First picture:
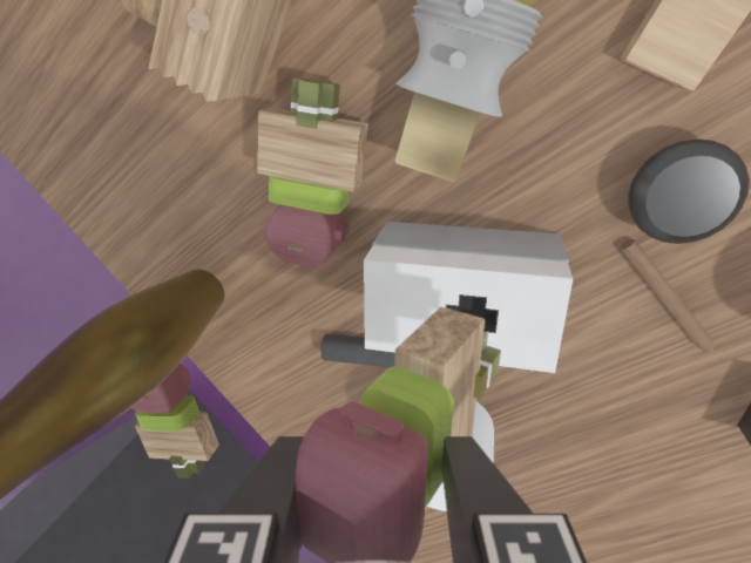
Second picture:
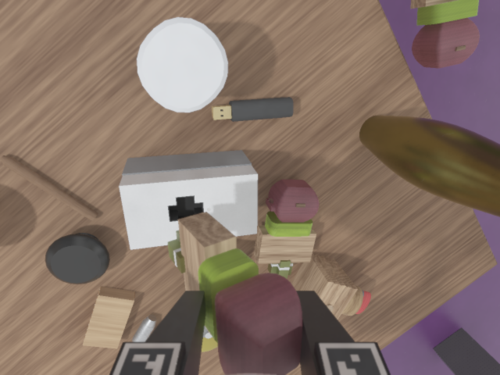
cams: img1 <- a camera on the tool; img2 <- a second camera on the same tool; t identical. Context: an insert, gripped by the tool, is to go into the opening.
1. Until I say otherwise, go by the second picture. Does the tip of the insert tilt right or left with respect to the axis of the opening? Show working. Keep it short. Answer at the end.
Tip at (184, 243)
50 mm back along its center line: (234, 301)
If it were straight, that would be at (191, 317)
The difference has a component of 45.6 px right
At about 2.68 px/mm, that's 45.6 / 2.68 = 17.0 mm
Its rear end leans asin(17.0 / 50) = 20° that way, so its tip points left
Final answer: left

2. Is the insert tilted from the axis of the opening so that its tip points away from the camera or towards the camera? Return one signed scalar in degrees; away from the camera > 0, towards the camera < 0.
1

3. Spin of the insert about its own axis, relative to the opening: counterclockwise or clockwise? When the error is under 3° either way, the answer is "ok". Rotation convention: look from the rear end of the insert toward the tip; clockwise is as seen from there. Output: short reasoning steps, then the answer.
Across its tip, its midline runs from (168, 248) to (199, 238)
Matched to the opening, that would run from (168, 248) to (199, 238)
So it's rolled about 0°
Final answer: ok

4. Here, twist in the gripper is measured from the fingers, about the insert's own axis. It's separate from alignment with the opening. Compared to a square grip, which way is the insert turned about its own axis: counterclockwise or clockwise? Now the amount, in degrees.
1° counterclockwise

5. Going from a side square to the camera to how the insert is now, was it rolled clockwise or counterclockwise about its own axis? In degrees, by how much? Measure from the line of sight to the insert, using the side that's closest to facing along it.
28° clockwise

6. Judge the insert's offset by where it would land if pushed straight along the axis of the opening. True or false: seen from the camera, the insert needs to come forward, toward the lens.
True

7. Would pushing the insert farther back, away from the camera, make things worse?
Yes

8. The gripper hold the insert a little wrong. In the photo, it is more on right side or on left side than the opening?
Left side

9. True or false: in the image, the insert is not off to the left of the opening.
False

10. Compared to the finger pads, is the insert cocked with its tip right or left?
left
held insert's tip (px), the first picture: (475, 351)
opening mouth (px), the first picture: (470, 318)
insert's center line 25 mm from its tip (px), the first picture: (441, 392)
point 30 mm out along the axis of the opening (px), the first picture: (466, 362)
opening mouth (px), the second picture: (186, 212)
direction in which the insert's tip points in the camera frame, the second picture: [-0.55, -0.32, 0.78]
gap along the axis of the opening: 27.7 mm
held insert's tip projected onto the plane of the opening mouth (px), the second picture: (182, 217)
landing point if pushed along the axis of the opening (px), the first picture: (478, 312)

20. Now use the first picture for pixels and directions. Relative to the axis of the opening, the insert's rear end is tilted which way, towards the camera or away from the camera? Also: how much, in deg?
1° away
